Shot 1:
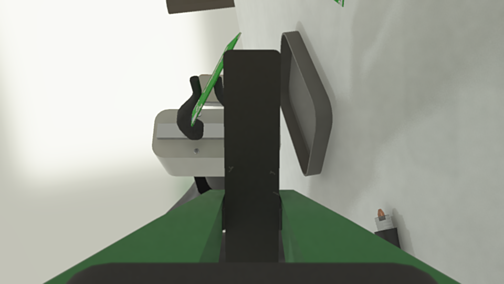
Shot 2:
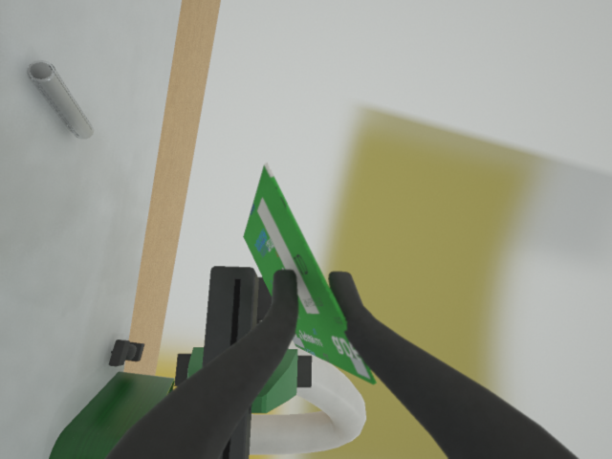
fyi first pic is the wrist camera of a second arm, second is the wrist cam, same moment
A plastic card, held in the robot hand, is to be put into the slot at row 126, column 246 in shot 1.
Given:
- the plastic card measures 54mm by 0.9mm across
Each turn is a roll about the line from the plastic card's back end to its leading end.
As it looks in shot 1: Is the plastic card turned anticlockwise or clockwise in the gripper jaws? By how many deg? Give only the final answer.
29° clockwise
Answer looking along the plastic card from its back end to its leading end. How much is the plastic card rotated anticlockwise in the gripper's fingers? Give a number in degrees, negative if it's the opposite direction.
29
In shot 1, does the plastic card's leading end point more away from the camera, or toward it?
toward
